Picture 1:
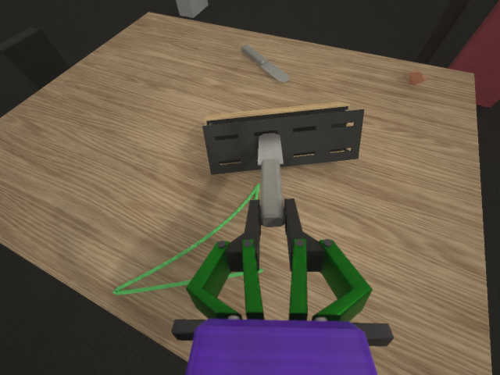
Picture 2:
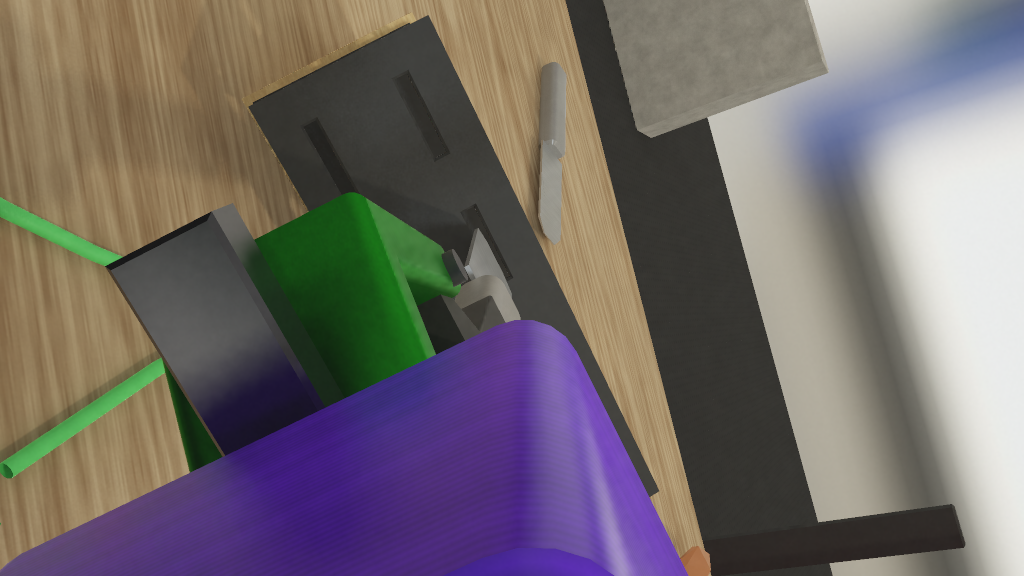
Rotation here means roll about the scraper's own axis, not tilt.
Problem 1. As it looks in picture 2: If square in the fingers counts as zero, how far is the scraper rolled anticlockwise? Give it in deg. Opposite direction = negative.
0
